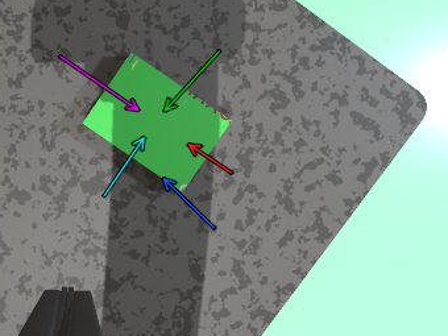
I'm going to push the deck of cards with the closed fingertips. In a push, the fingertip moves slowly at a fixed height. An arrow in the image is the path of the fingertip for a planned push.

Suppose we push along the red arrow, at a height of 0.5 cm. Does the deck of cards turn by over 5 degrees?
No.
